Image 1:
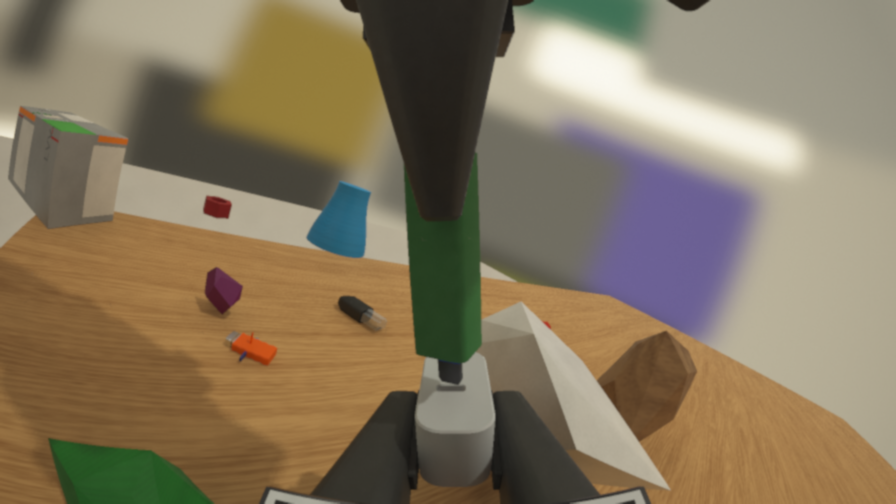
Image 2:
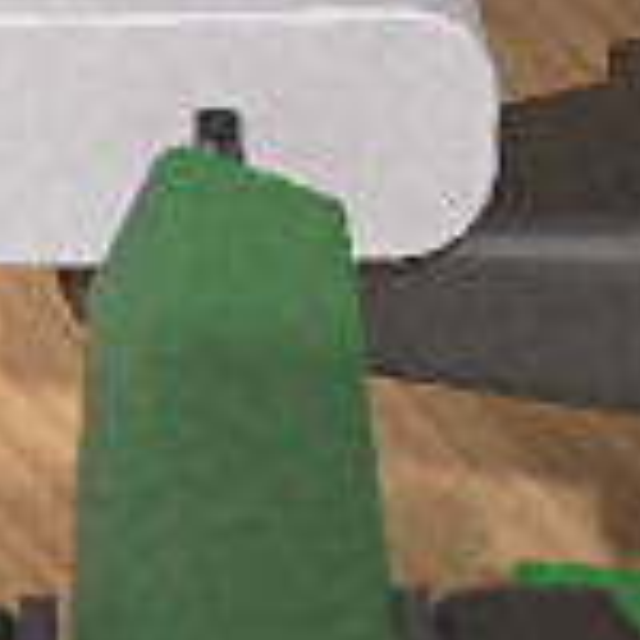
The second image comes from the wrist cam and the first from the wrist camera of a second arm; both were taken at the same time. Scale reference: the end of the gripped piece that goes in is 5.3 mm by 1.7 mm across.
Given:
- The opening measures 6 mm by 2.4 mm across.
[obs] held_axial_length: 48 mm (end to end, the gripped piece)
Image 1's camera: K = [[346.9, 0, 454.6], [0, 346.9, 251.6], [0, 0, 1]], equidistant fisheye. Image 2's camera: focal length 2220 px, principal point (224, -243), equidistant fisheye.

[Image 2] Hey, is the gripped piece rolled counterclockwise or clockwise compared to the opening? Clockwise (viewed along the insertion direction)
clockwise

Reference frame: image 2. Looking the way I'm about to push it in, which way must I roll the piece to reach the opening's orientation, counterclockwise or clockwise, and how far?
Counterclockwise, 25°.

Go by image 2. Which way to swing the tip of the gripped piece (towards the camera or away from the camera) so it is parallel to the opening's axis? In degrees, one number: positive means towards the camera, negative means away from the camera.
-2

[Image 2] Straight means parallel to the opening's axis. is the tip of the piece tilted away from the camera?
no

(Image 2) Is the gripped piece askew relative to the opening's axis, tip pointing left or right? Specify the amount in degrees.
0 degrees

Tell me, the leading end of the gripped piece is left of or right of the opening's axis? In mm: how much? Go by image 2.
0 mm

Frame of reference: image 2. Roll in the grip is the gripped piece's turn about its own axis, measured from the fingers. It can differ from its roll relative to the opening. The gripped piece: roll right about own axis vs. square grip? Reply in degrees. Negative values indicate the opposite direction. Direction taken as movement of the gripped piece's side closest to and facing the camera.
25

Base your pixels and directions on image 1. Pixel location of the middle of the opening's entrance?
(451, 387)

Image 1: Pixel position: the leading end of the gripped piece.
(450, 381)

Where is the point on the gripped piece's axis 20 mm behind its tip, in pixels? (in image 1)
(446, 295)

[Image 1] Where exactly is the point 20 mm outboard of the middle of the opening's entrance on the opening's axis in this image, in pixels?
(450, 303)

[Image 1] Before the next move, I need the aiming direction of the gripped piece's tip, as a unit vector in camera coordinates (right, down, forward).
[0.04, 0.98, 0.19]

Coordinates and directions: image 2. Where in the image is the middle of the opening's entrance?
(218, 159)

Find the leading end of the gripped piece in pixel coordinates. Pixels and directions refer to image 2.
(214, 173)

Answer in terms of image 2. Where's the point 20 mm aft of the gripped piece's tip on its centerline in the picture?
(220, 401)

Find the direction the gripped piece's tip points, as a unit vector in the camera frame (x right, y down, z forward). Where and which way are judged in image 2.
[-0.02, -0.36, 0.93]

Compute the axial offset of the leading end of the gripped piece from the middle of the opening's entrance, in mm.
1

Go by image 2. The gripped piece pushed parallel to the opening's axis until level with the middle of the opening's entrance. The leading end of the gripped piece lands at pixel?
(213, 160)

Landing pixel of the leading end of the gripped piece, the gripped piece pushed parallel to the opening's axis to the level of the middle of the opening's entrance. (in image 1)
(450, 387)
